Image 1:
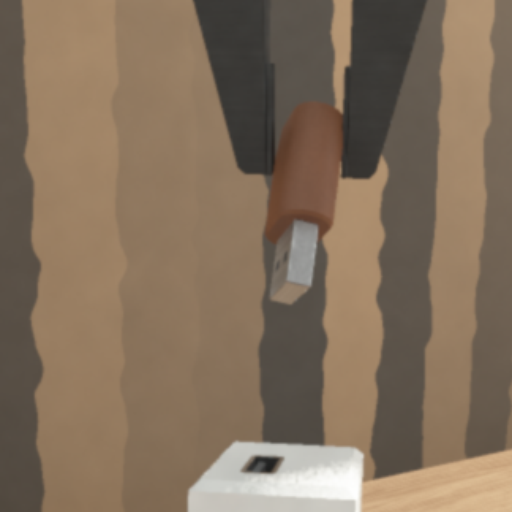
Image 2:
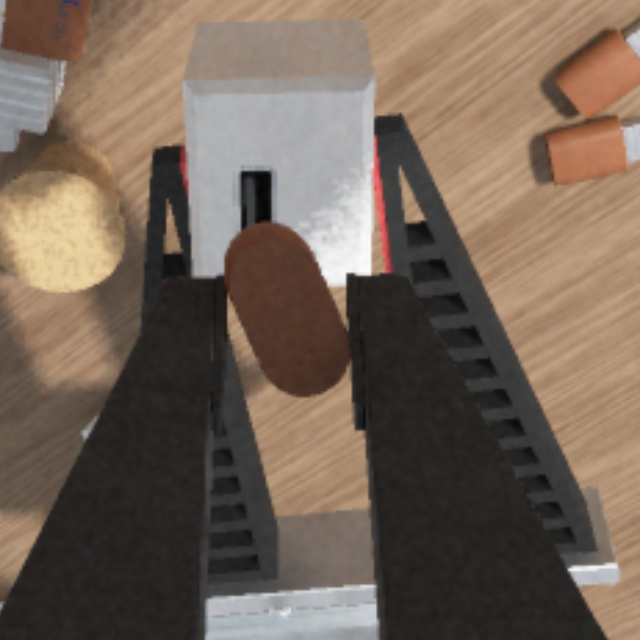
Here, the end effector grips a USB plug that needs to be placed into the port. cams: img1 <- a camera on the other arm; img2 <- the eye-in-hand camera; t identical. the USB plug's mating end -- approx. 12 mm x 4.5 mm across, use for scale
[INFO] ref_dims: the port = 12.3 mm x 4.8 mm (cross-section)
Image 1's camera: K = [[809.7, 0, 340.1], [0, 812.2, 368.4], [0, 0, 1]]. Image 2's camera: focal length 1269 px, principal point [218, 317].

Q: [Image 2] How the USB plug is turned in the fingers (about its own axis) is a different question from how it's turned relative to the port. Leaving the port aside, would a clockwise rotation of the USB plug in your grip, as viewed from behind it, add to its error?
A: No
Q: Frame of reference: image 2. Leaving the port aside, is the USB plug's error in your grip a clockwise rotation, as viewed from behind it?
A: No
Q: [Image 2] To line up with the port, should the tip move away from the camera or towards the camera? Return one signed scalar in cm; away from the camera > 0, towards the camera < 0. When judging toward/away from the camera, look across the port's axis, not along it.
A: 0.2
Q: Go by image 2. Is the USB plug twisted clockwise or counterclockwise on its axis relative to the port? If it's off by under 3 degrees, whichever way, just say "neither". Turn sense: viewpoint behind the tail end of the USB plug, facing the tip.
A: counterclockwise
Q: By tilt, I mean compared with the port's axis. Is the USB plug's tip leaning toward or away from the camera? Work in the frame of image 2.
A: It's leaning away from the camera.
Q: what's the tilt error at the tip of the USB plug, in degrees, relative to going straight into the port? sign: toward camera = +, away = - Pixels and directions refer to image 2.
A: -21°
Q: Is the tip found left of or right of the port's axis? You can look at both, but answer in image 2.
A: right
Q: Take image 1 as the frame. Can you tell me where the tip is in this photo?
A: [289, 293]
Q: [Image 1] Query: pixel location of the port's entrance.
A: [263, 464]
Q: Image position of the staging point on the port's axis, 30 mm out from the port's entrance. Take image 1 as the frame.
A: [267, 300]
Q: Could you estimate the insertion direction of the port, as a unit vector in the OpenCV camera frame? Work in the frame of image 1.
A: [-0.04, 0.99, 0.12]
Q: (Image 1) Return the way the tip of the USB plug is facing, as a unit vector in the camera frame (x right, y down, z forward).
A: [-0.11, 0.97, -0.23]
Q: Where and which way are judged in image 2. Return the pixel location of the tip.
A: [276, 285]
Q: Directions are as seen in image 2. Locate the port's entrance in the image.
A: [256, 208]
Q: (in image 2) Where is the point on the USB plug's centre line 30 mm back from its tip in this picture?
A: [288, 314]
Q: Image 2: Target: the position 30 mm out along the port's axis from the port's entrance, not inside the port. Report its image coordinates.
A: [249, 297]
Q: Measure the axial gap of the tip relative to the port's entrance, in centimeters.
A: 3.1 cm
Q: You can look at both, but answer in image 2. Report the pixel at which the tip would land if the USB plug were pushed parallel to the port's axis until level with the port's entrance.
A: [279, 195]
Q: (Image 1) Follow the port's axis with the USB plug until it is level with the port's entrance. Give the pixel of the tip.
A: [284, 462]
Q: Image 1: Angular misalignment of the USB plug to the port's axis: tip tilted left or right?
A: left
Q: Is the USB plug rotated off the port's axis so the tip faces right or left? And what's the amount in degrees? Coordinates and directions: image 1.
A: left, 6 degrees
